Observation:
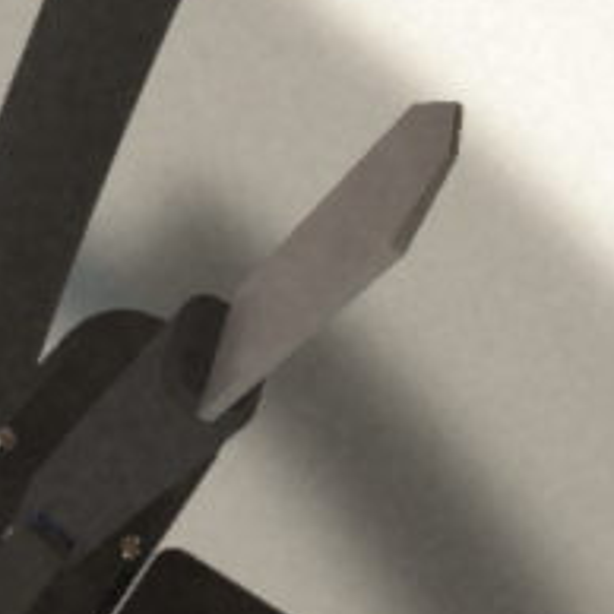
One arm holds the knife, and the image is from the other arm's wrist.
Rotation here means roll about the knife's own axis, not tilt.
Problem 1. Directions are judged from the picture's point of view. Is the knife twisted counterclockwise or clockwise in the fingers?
Counterclockwise
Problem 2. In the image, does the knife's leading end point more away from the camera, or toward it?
Toward
